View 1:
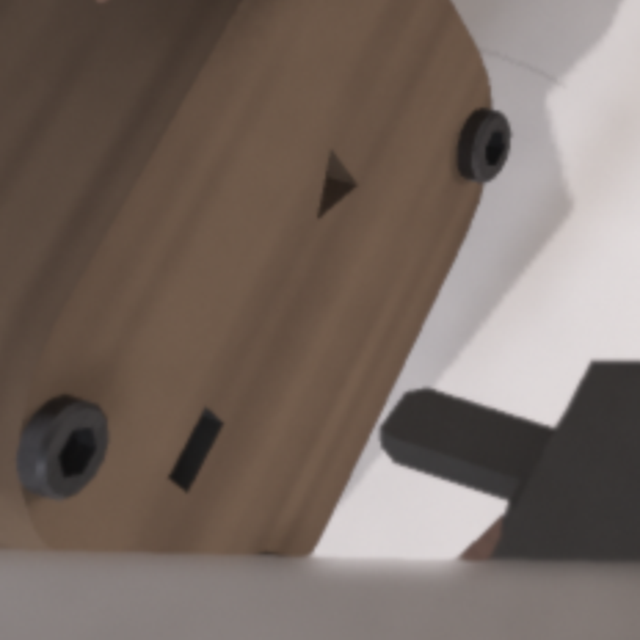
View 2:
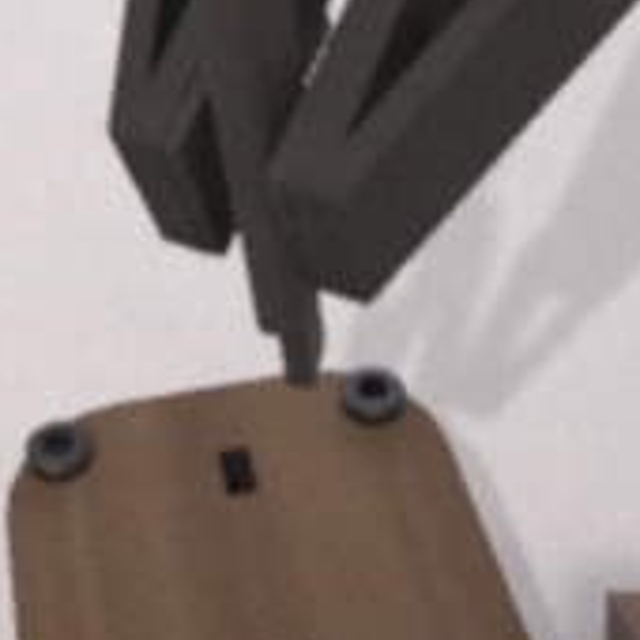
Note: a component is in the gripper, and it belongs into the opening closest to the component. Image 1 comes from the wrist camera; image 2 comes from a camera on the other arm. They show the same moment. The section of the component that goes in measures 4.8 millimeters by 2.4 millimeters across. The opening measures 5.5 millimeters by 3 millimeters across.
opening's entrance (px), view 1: x=196, y=449
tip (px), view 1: x=393, y=419
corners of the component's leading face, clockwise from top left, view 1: x=405, y=391, x=406, y=410, x=380, y=447, x=378, y=427
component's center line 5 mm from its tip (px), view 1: x=463, y=441
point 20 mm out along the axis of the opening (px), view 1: x=444, y=533
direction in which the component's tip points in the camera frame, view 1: [-0.93, -0.25, 0.28]
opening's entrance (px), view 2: x=238, y=471
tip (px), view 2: x=308, y=372
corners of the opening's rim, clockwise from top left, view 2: x=215, y=451, x=248, y=445, x=260, y=491, x=227, y=497
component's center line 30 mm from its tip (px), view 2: x=258, y=79
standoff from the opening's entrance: 16.0 mm
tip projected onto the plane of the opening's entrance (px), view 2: x=311, y=500
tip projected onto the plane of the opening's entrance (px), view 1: x=191, y=356
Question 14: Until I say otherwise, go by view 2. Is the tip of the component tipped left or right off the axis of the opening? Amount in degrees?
right, 5.8°
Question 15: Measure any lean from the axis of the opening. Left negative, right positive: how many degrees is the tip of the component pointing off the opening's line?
5.8°
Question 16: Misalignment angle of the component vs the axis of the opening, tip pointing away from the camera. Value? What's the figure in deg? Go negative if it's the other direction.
+2.1
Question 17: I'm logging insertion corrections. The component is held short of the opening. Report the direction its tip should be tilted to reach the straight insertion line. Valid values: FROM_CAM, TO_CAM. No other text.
TO_CAM
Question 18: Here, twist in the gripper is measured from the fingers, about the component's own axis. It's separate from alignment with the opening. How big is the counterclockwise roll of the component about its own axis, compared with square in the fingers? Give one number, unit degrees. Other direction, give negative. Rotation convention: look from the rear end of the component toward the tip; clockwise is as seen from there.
+12.4
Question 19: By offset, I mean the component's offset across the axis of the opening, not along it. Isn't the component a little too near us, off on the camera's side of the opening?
Yes
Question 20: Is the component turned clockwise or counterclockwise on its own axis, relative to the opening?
clockwise
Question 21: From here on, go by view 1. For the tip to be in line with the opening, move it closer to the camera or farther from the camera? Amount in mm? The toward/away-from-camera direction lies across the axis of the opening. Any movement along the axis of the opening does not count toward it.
farther, 4.4 mm
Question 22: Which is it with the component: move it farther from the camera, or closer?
Move it farther from the camera, 4.4 mm.
